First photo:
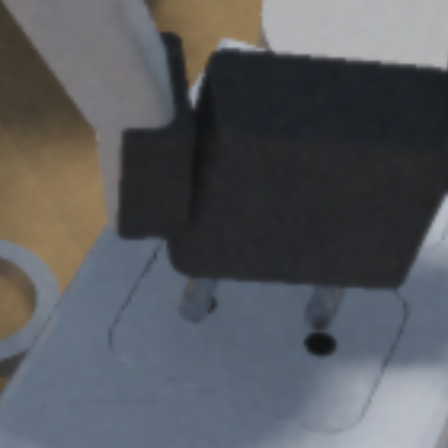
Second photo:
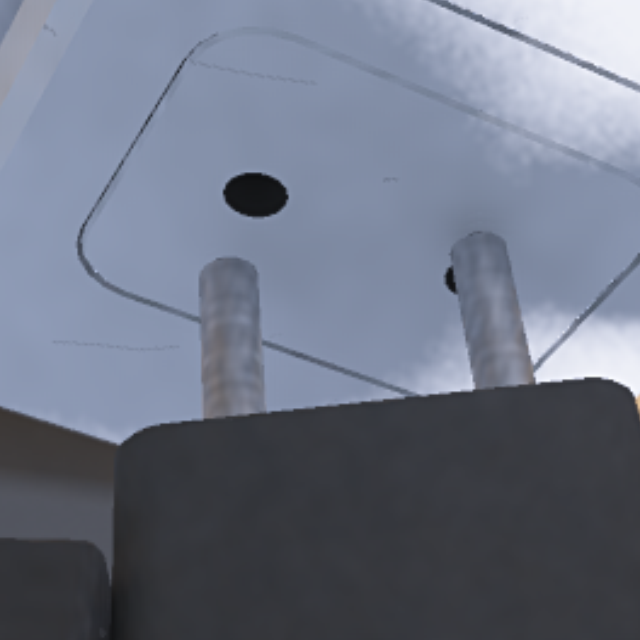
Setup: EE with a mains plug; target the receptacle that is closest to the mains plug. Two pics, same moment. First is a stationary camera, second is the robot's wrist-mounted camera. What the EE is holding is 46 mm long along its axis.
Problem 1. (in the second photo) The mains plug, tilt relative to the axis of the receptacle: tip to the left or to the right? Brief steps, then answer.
Tip at [353, 257]
20 mm back along its center line: [384, 505]
If it were straight, that would be at [339, 496]
The difference has a component of 44.8 px to the right
At about 15.25 px/mm, that's 44.8 / 15.25 = 2.9 mm
Its back end leans asin(2.9 / 20) = 8° that way, so its tip points to the left
=> Left
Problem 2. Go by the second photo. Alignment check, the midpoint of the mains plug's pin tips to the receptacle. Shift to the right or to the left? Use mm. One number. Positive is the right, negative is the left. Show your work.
Tip at [353, 257], receptacle at [367, 237]
Gap along the axis ≈ 1.8 mm
Pushed straight in, it lands at [354, 239]
Its miss has a component of 13.0 px to the left
Scale that way ≈ 13.03 px/mm
Offset = 13.0 / 13.03 = 1.0 mm
=> +1.0
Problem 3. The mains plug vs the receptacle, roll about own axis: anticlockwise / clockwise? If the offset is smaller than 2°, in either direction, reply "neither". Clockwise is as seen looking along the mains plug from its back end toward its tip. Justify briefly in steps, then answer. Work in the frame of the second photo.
Across its tip, its midline runs from [200, 273] to [504, 242]
Matched to the receptacle, that would run from [213, 225] to [483, 288]
So it's rolled about 28° anticlockwise
=> Anticlockwise
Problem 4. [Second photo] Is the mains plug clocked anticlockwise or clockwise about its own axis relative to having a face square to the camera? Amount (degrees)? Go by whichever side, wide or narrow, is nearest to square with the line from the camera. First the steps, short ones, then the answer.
Across its tip, its midline runs from [200, 273] to [504, 242]
Square to the camera, that would run from [201, 278] to [504, 237]
So it's rolled about 3° clockwise
=> Clockwise, 3°
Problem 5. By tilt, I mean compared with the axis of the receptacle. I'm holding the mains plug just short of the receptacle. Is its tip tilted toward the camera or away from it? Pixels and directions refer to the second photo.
Toward the camera.
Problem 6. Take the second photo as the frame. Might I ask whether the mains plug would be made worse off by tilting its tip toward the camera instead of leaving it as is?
Yes
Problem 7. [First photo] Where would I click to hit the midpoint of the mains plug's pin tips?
[254, 316]
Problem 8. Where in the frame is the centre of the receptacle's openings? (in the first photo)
[260, 323]
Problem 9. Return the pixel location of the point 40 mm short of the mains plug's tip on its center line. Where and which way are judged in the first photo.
[329, 128]
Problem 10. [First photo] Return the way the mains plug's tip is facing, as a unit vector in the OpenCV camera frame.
[-0.21, 0.57, 0.80]
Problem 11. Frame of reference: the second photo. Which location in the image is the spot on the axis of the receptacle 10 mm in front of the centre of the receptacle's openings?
[362, 345]
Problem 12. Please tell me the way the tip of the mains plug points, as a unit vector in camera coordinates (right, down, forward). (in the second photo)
[-0.12, -0.65, 0.75]
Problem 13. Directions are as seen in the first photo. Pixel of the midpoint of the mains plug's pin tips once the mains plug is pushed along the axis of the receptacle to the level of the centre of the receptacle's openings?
[253, 324]
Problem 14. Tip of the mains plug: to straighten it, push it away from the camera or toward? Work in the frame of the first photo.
Toward
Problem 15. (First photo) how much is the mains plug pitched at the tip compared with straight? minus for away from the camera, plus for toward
-2°
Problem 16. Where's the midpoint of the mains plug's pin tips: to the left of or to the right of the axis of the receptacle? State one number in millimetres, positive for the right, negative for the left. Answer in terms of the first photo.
-0.9
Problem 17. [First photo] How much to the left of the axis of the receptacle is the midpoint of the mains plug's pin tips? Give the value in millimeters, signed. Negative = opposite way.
+0.9
